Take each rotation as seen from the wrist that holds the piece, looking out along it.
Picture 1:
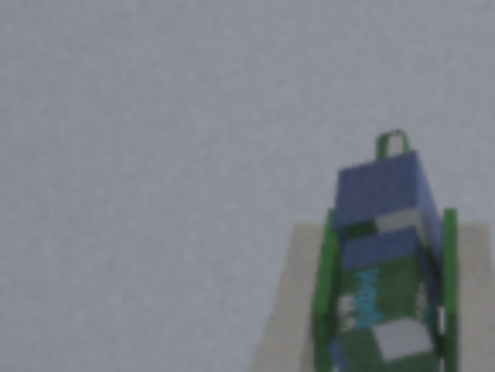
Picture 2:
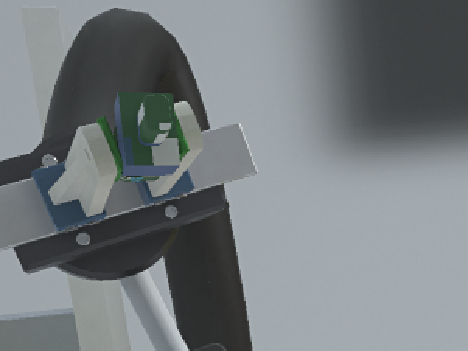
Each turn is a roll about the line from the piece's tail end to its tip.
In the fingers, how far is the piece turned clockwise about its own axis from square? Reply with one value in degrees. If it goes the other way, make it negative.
-15.9
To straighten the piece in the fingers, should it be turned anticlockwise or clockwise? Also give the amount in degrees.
15.9 degrees clockwise
